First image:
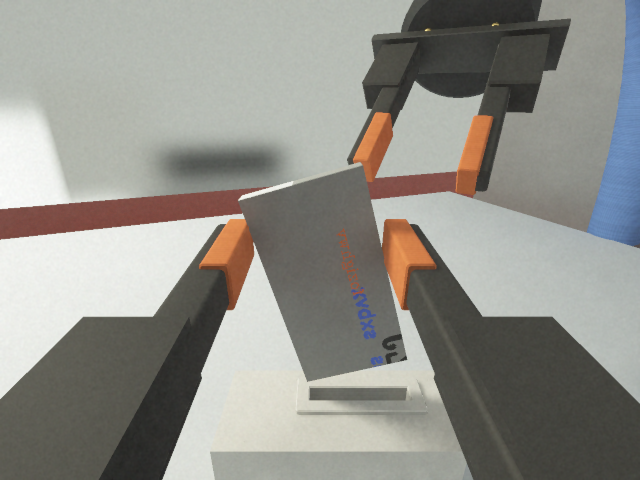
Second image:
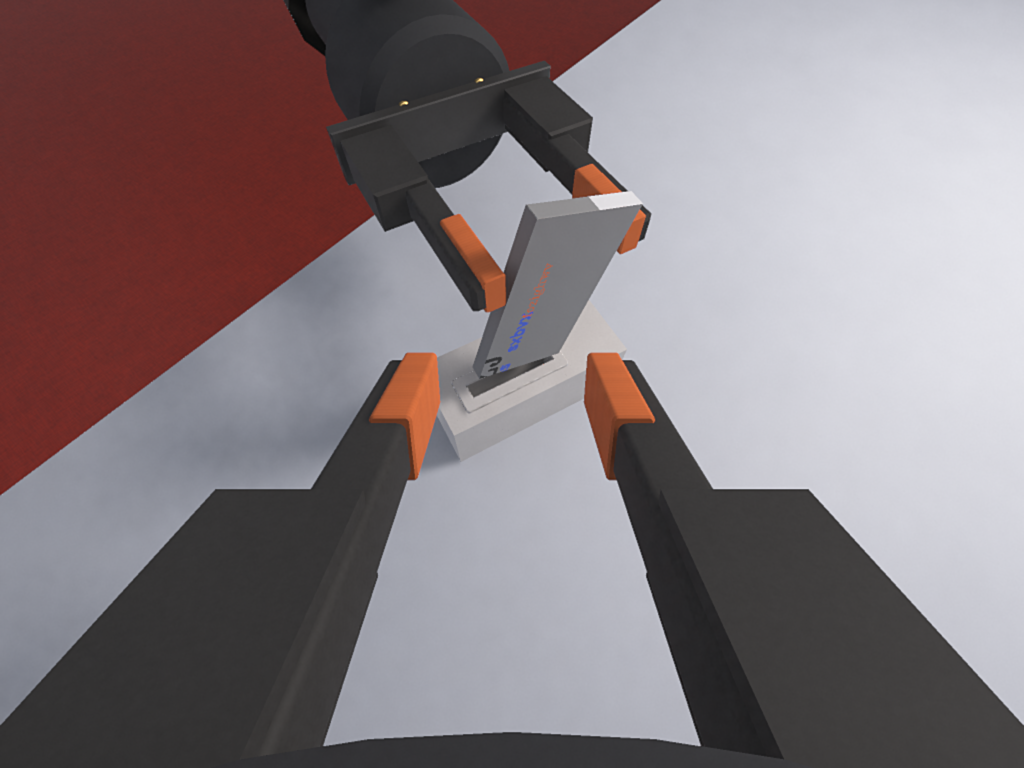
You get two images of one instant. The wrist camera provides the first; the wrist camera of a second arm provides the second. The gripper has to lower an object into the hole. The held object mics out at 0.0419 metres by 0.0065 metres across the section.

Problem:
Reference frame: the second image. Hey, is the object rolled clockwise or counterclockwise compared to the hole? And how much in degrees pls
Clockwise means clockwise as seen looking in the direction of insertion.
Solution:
0°

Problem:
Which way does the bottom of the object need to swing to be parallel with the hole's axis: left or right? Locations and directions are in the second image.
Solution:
Right

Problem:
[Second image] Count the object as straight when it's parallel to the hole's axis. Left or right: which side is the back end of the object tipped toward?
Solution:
Right

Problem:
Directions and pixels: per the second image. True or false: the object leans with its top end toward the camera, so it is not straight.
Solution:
False
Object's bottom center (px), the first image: (355, 365)
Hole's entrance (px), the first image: (359, 393)
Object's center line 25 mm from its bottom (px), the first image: (341, 317)
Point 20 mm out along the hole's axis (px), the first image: (361, 355)
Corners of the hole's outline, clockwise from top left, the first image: (310, 386), (407, 386), (411, 399), (309, 399)
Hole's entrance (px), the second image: (510, 371)
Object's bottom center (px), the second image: (517, 360)
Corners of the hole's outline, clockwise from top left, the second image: (466, 385), (545, 347), (553, 358), (473, 397)
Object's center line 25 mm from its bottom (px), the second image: (534, 323)
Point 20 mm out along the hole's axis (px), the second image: (511, 349)
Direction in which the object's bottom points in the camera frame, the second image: [-0.26, 0.55, 0.80]
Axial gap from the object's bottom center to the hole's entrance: 12.8 mm
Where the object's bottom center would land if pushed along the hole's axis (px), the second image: (516, 373)
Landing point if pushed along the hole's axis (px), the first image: (354, 389)
